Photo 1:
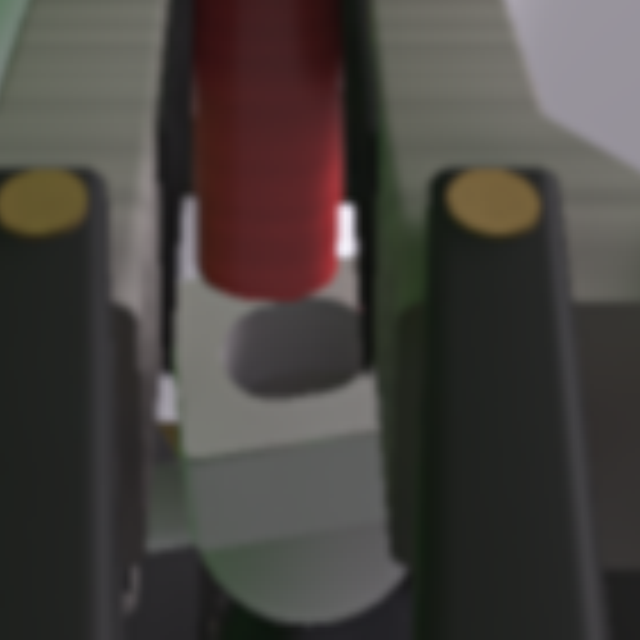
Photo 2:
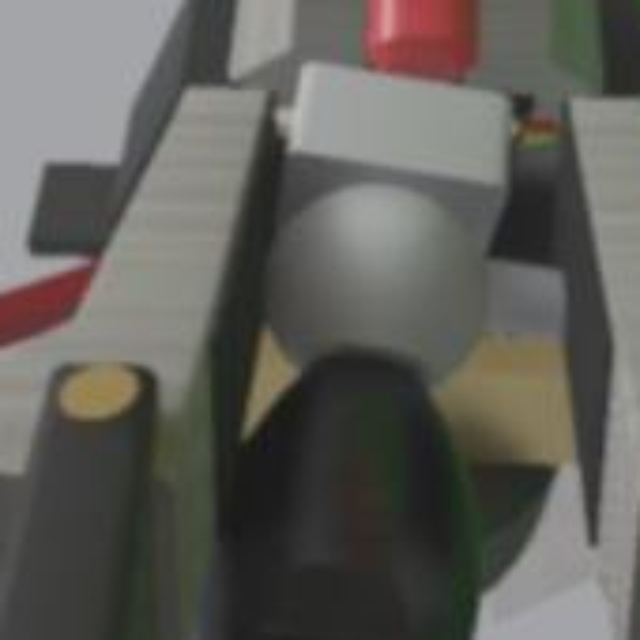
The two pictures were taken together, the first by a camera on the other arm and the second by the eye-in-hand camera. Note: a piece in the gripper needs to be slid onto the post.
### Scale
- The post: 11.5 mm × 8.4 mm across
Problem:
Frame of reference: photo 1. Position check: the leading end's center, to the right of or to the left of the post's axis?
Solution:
Right
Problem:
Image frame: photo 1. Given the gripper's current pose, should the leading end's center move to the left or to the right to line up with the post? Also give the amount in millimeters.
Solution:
2.5 mm left
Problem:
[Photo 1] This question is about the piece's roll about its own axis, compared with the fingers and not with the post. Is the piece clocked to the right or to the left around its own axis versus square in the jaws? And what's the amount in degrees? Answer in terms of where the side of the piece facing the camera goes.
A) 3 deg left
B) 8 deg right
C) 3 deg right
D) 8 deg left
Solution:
B
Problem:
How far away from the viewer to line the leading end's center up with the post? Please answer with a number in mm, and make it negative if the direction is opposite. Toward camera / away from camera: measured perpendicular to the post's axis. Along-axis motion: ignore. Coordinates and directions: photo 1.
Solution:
+0.2
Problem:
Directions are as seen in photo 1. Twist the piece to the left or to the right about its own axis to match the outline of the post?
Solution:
Left
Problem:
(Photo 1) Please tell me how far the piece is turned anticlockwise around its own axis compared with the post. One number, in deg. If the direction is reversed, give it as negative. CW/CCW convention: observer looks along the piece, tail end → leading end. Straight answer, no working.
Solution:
-8
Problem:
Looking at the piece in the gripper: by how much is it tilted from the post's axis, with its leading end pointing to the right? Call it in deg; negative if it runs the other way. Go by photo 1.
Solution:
-4
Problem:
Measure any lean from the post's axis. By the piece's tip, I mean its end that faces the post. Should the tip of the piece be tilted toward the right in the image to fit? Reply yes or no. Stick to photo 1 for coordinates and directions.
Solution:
yes
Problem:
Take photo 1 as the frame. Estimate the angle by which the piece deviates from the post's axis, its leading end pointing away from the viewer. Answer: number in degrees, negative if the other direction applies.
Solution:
-9
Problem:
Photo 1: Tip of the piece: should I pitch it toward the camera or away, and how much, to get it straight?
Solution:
Away, 9°
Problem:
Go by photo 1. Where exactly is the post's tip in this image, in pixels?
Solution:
(266, 279)
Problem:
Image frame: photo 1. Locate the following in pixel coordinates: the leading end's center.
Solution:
(297, 347)
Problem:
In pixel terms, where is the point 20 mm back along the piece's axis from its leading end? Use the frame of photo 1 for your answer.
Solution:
(312, 515)
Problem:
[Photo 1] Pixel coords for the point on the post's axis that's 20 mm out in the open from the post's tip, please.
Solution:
(266, 486)
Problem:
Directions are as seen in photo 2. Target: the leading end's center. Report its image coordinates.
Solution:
(397, 127)
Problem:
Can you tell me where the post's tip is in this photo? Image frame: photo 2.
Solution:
(424, 71)
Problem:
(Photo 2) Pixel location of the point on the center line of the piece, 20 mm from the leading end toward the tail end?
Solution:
(372, 320)
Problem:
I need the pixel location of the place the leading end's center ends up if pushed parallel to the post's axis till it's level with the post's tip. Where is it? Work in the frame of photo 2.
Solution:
(399, 71)
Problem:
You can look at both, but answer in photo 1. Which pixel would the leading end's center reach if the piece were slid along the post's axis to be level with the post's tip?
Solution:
(297, 281)
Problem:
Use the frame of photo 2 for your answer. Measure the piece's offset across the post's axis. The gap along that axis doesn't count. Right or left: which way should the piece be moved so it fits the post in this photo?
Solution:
right
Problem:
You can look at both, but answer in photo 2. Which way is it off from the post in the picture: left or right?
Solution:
Left
